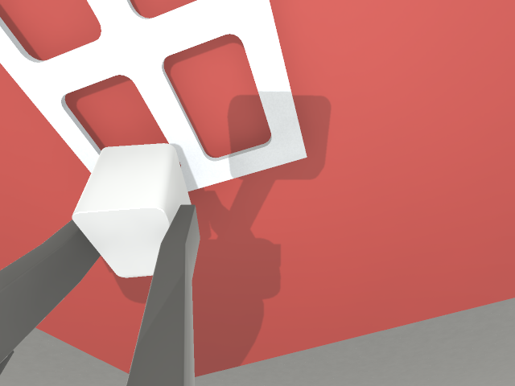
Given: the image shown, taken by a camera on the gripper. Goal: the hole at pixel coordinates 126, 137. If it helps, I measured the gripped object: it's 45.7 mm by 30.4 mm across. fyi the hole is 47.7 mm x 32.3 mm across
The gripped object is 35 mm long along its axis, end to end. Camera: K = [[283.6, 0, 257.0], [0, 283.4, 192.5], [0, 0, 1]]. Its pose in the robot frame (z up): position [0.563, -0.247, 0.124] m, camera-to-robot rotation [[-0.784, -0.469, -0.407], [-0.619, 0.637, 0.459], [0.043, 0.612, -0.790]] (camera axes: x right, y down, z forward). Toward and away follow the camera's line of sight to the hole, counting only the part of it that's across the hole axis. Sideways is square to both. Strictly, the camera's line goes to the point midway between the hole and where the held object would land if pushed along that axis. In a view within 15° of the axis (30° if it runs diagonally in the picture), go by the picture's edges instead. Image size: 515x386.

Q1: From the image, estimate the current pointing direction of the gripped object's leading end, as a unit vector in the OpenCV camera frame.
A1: [-0.09, -0.73, 0.68]
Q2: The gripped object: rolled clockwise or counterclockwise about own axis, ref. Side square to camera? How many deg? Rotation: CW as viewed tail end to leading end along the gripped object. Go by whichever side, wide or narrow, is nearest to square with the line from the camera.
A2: counterclockwise, 24°
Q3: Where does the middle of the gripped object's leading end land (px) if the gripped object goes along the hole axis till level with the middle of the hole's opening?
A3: (155, 176)
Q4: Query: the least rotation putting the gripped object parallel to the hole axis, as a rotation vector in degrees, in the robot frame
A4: [6, 8, 0]
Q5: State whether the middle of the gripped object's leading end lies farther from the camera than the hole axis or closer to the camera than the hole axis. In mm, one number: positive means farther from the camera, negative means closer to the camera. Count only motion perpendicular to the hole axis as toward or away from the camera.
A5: 12.3
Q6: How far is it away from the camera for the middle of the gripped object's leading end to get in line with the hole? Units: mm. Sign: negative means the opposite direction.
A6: -12.3
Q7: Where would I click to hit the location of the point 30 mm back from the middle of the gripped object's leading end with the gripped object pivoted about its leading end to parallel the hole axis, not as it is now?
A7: (132, 230)
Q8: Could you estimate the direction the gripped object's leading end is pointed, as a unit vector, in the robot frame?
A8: [0.14, -0.10, -0.99]
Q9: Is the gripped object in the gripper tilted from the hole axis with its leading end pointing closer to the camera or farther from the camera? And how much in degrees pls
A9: closer, 6°
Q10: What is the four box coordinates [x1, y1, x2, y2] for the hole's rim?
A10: [55, 71, 184, 188]
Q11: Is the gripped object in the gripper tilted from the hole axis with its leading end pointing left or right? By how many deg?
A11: left, 8°
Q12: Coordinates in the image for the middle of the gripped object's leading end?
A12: (152, 184)
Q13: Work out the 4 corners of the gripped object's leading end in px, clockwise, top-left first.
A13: (97, 147), (173, 142), (193, 212), (135, 217)
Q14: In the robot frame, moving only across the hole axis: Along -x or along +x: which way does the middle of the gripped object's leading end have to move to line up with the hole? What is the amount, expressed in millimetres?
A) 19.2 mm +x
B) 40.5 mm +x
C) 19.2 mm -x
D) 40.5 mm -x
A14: A
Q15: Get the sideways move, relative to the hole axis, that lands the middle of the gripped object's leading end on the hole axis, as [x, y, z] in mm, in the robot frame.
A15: [19.2, -11.4, 0.0]
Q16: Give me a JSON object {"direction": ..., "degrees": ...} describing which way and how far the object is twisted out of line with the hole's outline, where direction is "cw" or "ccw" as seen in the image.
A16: {"direction": "cw", "degrees": 16}
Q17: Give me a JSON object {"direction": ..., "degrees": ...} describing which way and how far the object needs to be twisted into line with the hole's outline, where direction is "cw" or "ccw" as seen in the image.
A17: {"direction": "ccw", "degrees": 16}
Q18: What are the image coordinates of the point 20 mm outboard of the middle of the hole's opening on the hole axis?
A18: (109, 162)
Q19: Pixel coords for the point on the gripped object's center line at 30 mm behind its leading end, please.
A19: (139, 237)
